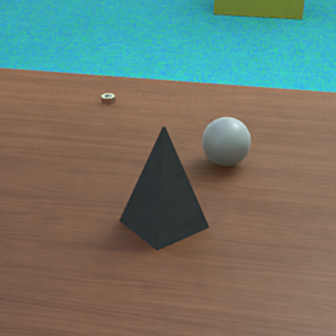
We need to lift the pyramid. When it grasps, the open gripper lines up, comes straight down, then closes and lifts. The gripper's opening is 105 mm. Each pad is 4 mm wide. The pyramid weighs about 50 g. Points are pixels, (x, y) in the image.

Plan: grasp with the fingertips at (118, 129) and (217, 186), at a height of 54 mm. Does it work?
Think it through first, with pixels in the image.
Way in: clear.
The fingers overlap it by 21 mm from their tips.
Width at the pads: 13 mm
Once gripped, the pads press on it about 15° from head-on.
Weight: about 50 g
Center of mass: (164, 200), 1 mm horizontally from the middle of where it's gripped
The pads can hold that.
Answer: Yes
